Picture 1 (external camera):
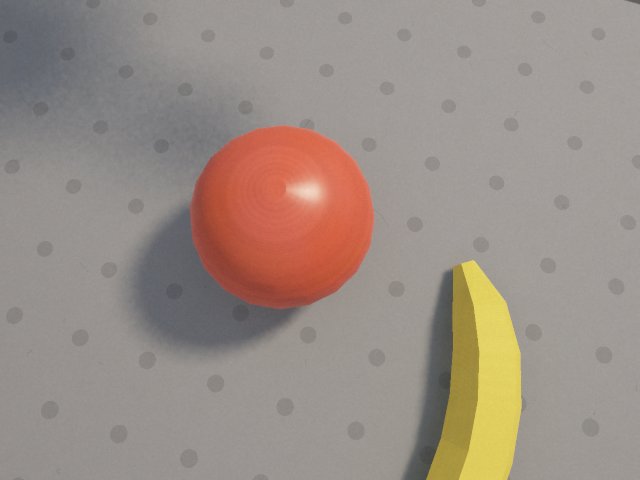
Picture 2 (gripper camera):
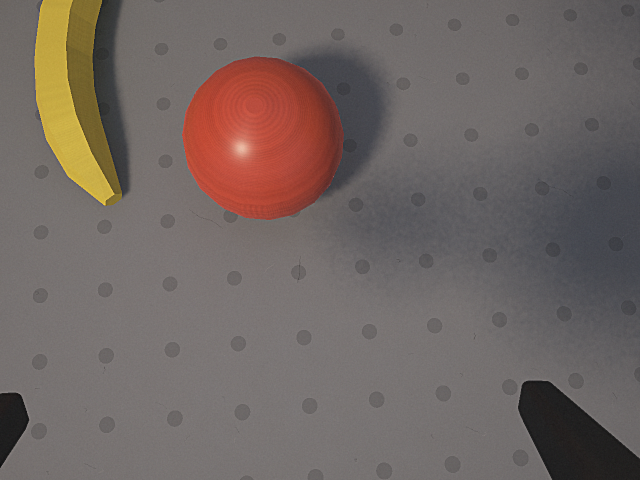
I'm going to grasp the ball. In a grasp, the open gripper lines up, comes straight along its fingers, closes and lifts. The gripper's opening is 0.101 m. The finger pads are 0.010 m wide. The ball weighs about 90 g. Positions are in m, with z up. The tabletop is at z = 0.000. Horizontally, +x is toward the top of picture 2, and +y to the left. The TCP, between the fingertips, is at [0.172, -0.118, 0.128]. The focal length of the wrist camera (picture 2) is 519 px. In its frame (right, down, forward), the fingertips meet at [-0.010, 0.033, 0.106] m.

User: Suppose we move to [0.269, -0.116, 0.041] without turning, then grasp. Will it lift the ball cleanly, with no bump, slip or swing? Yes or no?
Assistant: Yes

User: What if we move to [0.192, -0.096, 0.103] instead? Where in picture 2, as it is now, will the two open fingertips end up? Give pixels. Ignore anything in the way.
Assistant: [3, 312] and [392, 303]

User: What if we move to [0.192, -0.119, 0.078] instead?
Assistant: [127, 318] and [455, 310]

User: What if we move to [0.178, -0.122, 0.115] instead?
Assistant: [78, 371] and [516, 361]

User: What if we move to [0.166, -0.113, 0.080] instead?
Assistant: [96, 406] and [441, 398]

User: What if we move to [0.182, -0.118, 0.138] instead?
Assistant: [2, 358] and [535, 345]
